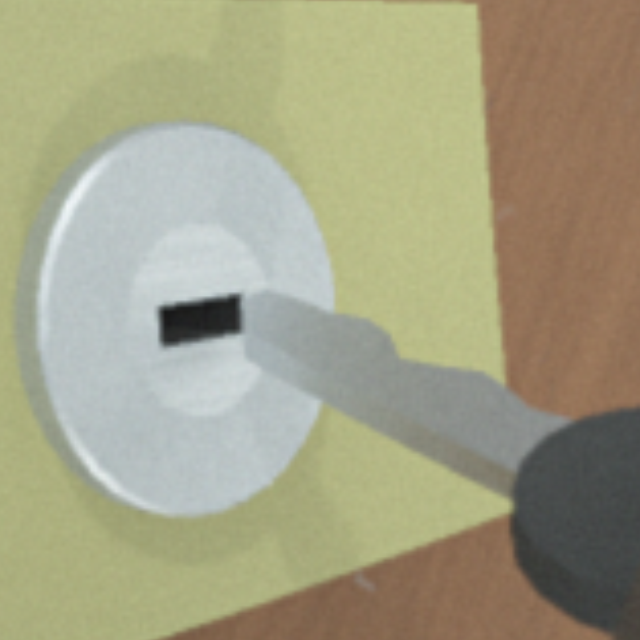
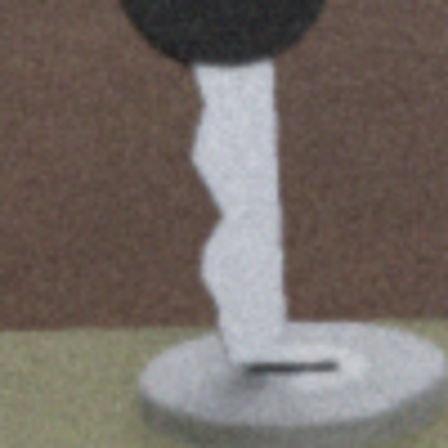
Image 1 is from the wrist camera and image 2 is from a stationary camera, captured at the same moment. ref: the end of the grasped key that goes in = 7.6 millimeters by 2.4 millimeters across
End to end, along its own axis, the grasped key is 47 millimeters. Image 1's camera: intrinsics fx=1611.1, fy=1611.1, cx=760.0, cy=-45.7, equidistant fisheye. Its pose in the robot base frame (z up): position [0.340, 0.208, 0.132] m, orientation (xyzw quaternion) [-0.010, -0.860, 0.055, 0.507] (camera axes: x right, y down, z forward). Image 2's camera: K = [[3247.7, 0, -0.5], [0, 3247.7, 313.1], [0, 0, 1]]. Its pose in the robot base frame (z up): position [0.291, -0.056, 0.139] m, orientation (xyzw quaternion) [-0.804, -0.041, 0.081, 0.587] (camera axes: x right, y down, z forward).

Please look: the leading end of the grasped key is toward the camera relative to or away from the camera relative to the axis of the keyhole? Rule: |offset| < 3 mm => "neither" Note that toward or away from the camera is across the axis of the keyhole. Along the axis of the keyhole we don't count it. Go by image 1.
Away
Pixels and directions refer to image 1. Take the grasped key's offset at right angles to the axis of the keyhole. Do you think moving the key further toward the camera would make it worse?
No
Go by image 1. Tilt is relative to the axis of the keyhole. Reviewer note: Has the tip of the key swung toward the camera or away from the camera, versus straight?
The tip has swung 5° toward the camera.
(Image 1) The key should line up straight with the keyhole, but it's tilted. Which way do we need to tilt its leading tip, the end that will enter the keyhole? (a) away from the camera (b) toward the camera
a
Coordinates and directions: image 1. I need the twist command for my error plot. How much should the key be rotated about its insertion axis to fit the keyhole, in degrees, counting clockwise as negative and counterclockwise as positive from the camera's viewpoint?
-15°
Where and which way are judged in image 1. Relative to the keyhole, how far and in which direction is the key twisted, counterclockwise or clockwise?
It's twisted 15° counterclockwise.
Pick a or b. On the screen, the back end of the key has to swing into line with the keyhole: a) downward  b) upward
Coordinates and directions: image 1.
b
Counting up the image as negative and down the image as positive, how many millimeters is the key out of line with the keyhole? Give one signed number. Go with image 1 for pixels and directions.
-1.0 mm
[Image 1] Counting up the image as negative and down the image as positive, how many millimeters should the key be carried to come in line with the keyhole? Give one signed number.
+1.0 mm
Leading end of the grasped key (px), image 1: x=253, y=308
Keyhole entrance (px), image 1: x=202, y=319
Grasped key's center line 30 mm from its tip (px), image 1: x=588, y=477
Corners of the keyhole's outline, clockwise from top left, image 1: x=156, y=305, x=242, y=292, x=245, y=333, x=160, y=348
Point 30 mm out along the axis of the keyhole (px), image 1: x=539, y=337
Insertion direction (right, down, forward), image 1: [-0.87, 0.11, 0.48]
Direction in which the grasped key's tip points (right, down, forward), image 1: [-0.86, -0.23, 0.46]
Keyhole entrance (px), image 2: x=292, y=368
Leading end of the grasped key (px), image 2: x=242, y=364
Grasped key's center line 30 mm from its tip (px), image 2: x=226, y=34
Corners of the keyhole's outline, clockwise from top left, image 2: x=249, y=364, x=339, y=361, x=337, y=372, x=246, y=374
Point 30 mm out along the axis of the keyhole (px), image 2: x=273, y=44
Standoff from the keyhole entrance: 0.6 mm
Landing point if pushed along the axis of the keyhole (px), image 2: x=243, y=370
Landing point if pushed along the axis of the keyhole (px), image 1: x=247, y=308
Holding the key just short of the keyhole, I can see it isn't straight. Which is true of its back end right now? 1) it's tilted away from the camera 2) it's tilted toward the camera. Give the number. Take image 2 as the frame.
1
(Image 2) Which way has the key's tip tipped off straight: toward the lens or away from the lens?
Toward the lens, by 20°.
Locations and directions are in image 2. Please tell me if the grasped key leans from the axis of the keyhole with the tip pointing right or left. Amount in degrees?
Left, 1 degree
